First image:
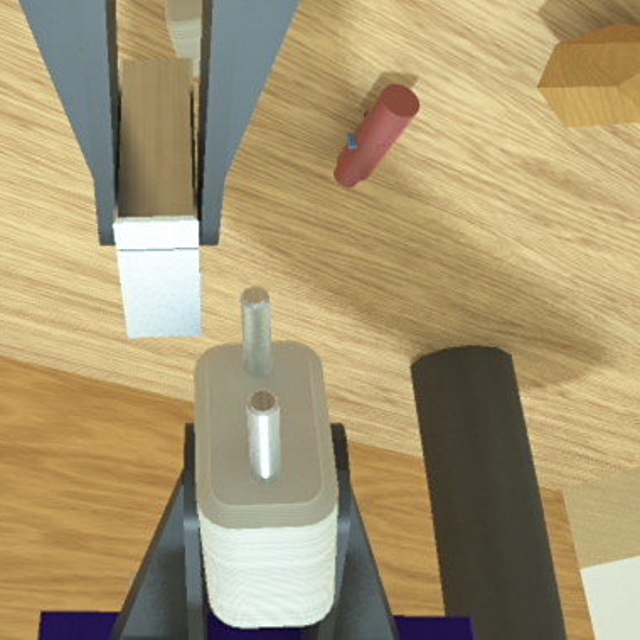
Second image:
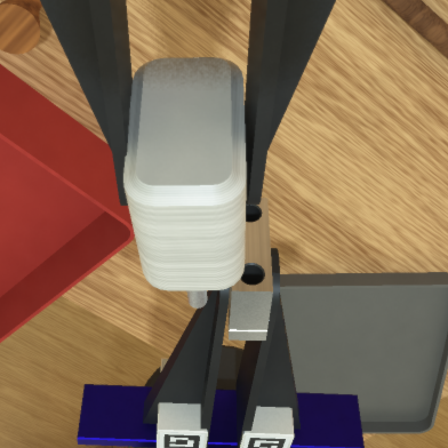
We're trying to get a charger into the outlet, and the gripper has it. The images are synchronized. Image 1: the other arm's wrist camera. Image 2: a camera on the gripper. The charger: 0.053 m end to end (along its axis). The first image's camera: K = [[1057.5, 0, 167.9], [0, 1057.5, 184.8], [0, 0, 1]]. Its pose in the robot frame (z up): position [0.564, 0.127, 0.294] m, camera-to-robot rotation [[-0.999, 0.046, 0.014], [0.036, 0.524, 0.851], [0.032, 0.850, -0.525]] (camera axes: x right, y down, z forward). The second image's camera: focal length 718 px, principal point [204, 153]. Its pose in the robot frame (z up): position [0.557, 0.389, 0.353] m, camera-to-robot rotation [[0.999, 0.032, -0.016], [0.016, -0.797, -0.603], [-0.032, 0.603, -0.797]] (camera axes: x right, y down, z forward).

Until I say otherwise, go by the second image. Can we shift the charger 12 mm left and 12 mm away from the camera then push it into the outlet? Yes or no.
No. That move goes the wrong way. Swing the charger's rear end 2 degrees right and 6 degrees away from the camera, pivoting on its tip. Move the charger 12 mm right and 12 mm away from the camera. Then push it straight in.
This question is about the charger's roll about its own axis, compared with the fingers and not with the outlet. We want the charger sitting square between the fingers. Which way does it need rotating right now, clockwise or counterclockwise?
It needs rotating counterclockwise, by 2°.
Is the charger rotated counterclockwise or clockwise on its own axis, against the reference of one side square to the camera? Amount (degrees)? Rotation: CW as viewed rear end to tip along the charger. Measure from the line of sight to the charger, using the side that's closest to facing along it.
clockwise, 5 degrees
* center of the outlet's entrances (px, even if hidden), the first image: [164, 252]
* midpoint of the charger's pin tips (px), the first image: [258, 345]
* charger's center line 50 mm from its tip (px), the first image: [266, 527]
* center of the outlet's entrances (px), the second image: [250, 242]
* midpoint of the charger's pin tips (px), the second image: [198, 263]
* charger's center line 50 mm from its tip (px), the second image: [186, 129]
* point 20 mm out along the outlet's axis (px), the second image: [255, 191]
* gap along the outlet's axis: 7 mm
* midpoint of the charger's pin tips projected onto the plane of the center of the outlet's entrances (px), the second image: [198, 280]
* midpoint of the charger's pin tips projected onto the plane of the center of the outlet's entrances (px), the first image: [259, 316]
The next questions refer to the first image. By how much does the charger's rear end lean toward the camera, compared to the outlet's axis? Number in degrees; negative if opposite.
6
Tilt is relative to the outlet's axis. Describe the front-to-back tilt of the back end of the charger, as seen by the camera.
Leaning toward the camera
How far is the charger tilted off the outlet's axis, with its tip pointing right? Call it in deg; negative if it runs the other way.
-3
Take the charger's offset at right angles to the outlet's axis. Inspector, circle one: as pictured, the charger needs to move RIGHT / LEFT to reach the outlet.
Left
